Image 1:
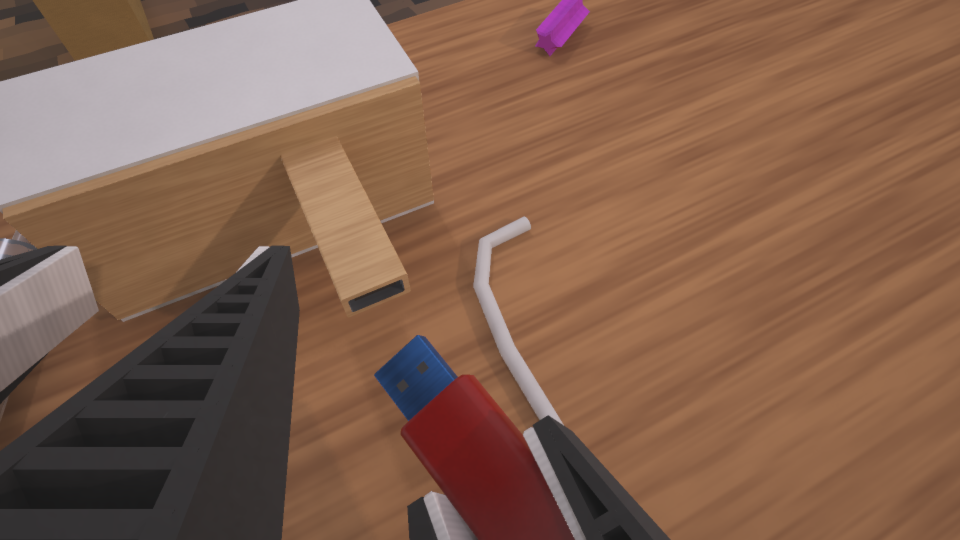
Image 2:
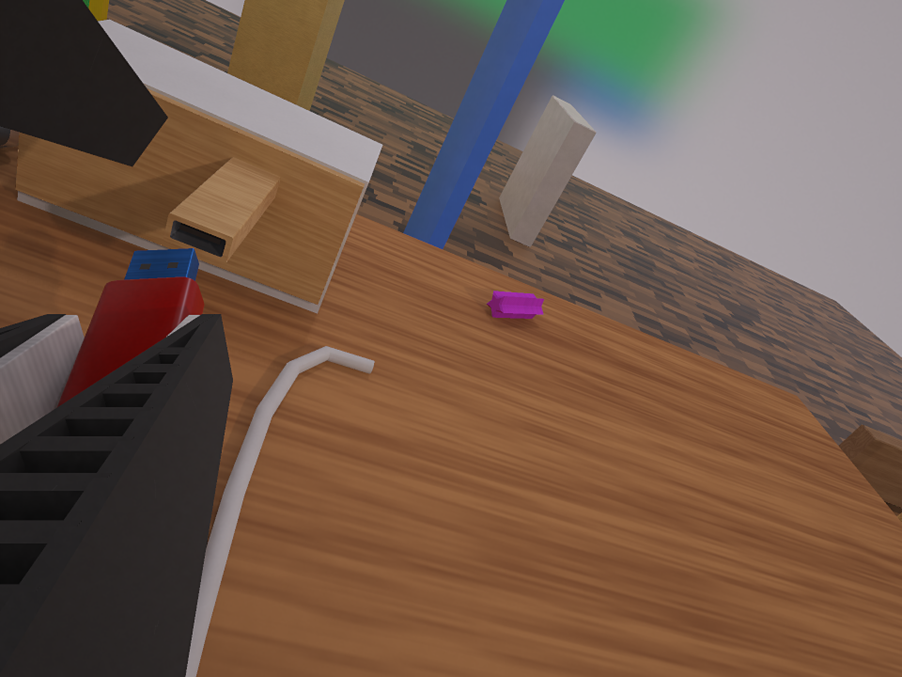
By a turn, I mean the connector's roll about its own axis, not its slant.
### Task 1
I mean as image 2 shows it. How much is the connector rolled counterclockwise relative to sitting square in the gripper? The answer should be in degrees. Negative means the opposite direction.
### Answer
-3
